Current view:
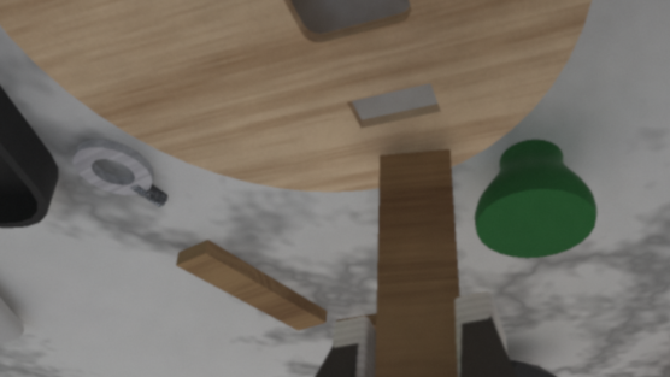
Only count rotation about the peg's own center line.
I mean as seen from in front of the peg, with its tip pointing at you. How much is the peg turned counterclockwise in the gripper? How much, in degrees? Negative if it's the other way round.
11
